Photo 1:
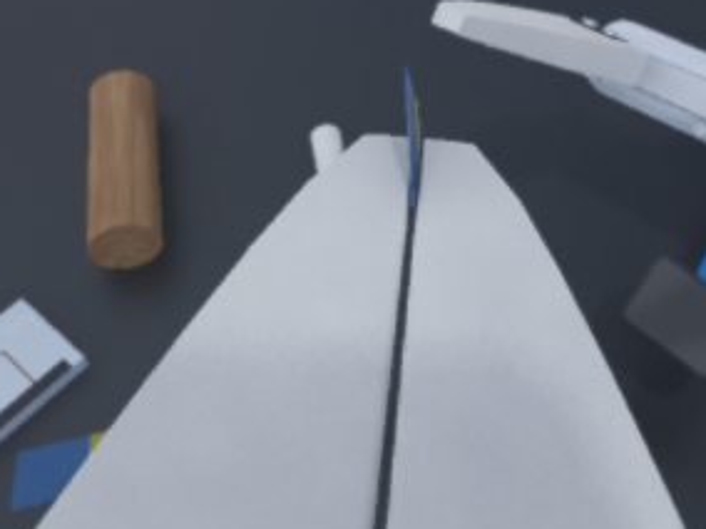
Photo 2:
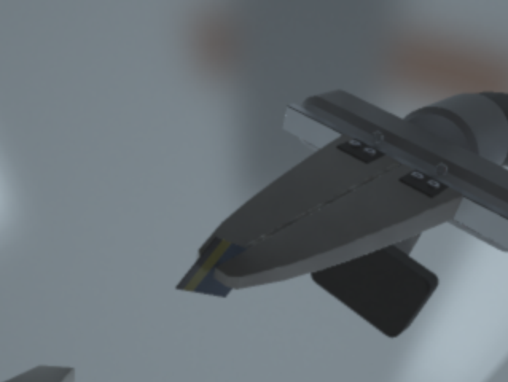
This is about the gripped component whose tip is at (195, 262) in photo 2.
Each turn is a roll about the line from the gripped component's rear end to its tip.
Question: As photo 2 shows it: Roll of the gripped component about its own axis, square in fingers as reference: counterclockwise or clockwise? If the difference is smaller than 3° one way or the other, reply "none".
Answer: Clockwise

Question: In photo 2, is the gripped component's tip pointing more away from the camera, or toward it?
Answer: Toward

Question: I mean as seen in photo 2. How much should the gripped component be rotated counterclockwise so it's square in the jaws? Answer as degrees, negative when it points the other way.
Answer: 9

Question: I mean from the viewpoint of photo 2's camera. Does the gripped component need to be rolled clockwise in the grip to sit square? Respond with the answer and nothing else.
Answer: No
